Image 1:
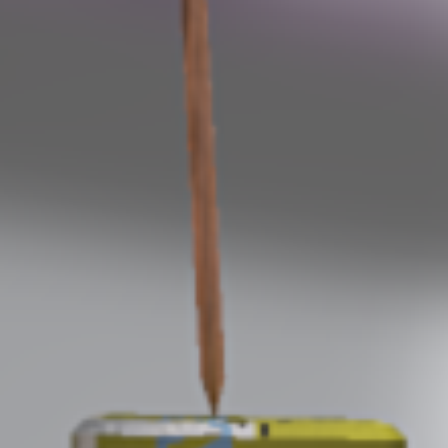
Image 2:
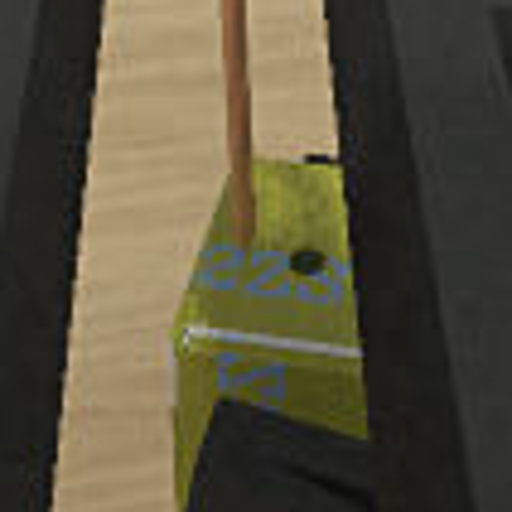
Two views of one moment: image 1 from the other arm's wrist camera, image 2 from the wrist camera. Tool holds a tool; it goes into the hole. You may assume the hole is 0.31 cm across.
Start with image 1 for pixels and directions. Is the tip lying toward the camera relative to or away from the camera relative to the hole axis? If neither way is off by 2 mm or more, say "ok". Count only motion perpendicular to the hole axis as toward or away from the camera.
away

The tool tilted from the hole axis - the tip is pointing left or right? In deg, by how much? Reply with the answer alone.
right, 3.3°

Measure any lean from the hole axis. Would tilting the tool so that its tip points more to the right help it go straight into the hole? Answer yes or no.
no
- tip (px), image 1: x=214, y=415
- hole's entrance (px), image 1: x=223, y=419
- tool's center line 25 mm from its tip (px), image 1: x=197, y=78
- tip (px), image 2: x=245, y=255
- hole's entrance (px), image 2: x=306, y=259
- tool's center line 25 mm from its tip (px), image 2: x=233, y=2
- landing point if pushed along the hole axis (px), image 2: x=245, y=256
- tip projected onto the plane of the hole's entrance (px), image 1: x=214, y=417
